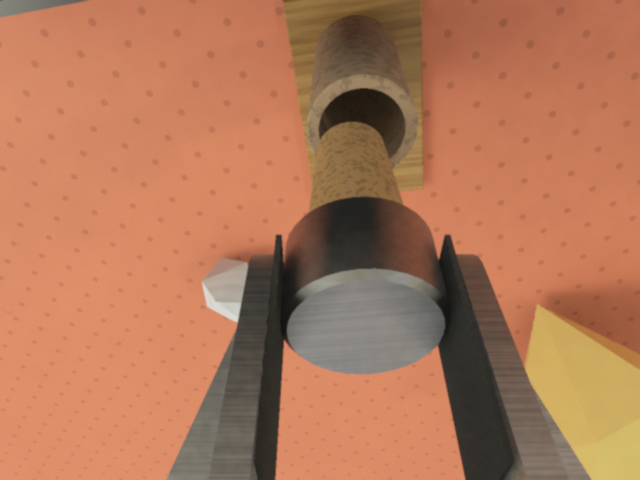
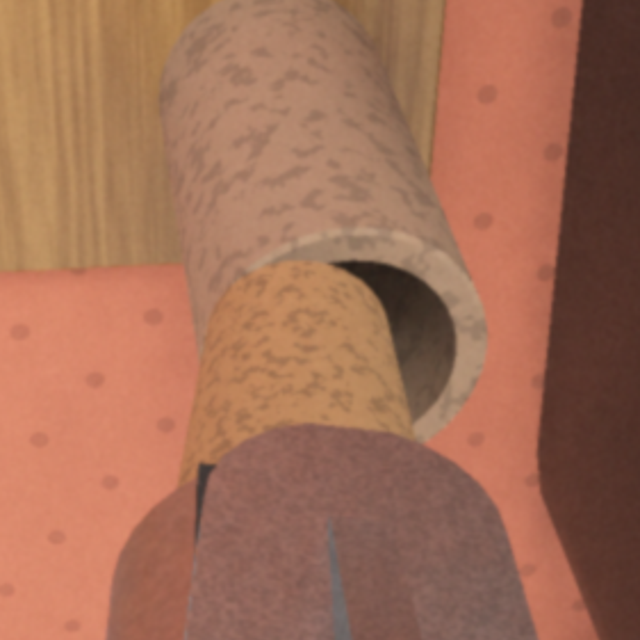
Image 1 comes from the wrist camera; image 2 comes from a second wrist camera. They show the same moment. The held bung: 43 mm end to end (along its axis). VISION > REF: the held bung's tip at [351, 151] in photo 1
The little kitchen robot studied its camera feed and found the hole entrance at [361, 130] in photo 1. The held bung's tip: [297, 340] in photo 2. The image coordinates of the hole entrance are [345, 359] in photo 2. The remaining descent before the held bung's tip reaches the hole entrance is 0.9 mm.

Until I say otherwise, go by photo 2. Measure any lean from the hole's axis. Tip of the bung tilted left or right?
Right
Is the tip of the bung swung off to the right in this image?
Yes.
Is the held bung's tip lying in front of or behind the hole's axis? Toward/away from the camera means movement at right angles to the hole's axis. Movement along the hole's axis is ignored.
in front
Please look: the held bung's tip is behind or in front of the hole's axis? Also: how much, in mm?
in front, 3 mm
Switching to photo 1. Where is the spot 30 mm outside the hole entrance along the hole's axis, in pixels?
[369, 218]
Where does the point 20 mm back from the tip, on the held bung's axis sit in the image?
[356, 218]
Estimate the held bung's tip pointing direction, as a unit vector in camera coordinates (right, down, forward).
[0.00, -0.69, 0.72]
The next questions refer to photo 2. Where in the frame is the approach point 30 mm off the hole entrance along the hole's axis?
[422, 632]
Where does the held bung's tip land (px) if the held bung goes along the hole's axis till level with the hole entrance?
[296, 333]
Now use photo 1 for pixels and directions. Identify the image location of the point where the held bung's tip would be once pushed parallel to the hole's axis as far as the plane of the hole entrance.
[350, 149]
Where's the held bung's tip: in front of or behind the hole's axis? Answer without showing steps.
behind
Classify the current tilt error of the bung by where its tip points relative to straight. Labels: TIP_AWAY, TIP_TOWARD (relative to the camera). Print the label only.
TIP_TOWARD
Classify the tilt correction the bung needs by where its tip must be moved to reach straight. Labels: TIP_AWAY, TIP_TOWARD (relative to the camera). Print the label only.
TIP_AWAY
